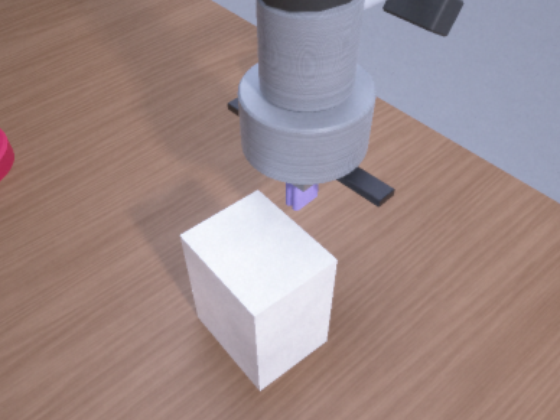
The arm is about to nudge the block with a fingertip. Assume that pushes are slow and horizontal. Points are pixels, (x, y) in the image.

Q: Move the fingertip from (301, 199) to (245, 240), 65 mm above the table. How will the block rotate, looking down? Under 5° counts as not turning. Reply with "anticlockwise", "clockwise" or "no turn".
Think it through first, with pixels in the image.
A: In the image, it goes mostly left.
The center of mass is at (258, 292). Projected to the push's height, it's at (258, 275).
The push's line passes above the center of mass.
Pushing left, above the center of mass, turns it counterclockwise.
Answer: anticlockwise
